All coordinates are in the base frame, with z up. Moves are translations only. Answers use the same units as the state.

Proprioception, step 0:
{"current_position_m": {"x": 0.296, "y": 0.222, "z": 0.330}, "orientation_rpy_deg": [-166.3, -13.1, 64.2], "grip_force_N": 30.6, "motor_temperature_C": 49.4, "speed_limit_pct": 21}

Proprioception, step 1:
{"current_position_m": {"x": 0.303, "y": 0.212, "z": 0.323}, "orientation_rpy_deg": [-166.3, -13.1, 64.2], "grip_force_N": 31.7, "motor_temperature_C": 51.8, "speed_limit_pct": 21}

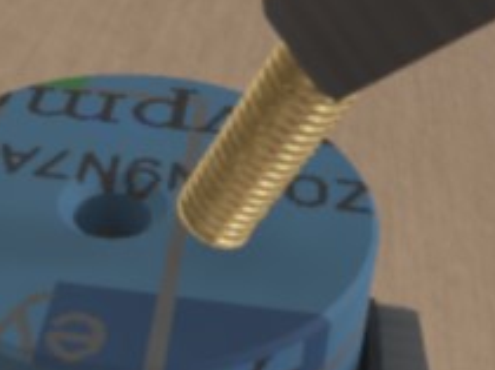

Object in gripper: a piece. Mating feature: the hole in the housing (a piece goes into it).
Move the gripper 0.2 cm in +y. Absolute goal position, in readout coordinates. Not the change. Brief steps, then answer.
Now at {"x": 0.303, "y": 0.212, "z": 0.323}
Move by {"x": 0.000, "y": 0.002, "z": 0.000}
x: 0.303 + 0.000 = 0.303
y: 0.212 + 0.002 = 0.214
z: 0.323 + 0.000 = 0.323
=> {"x": 0.303, "y": 0.214, "z": 0.323}

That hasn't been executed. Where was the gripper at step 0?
{"x": 0.296, "y": 0.222, "z": 0.330}
